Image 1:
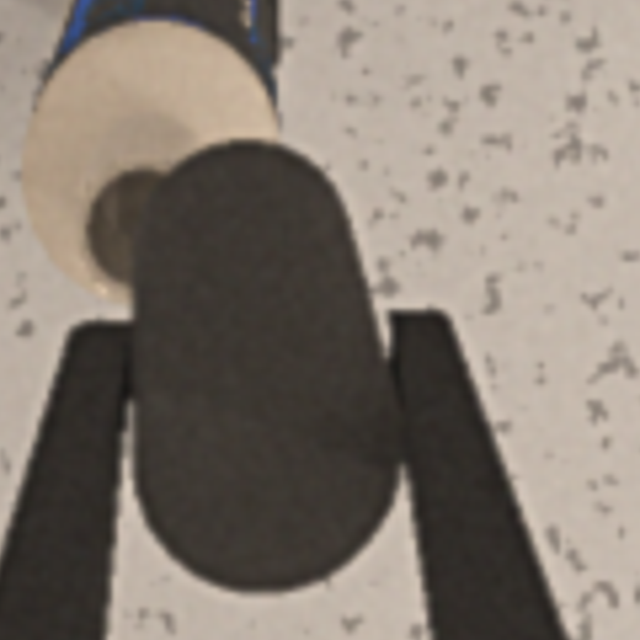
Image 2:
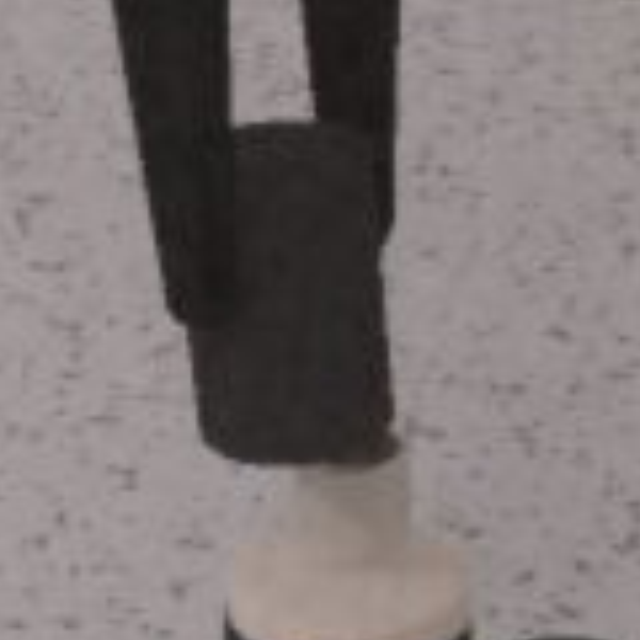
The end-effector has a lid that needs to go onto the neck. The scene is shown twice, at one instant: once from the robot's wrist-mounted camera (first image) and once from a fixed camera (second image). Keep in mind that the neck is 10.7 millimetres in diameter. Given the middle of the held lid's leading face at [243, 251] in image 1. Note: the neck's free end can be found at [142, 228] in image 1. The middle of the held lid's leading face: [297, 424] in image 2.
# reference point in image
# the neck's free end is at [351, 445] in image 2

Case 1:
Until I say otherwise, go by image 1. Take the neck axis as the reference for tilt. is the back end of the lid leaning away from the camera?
yes
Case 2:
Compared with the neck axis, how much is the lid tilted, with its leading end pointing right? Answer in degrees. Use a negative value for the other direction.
-4
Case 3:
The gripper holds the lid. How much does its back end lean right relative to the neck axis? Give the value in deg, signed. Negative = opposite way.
4
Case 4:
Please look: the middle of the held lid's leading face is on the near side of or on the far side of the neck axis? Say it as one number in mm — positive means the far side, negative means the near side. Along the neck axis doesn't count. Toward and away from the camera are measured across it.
-0.6
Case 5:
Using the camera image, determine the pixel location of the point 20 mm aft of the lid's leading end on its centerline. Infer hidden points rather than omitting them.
[263, 408]
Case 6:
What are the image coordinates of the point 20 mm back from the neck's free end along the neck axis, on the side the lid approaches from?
[125, 347]
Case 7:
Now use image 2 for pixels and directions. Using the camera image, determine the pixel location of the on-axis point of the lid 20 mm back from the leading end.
[274, 204]
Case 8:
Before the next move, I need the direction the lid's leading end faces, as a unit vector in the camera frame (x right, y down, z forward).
[0.09, 0.90, 0.43]
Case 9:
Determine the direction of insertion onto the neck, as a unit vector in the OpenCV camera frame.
[-0.01, 0.90, 0.43]
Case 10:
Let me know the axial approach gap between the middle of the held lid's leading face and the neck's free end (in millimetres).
4.9 mm
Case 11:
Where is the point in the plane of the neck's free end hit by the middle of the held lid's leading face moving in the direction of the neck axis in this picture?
[296, 475]
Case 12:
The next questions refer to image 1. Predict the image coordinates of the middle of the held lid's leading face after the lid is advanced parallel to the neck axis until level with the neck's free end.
[242, 226]
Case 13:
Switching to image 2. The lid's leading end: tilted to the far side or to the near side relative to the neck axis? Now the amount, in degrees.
0 degrees
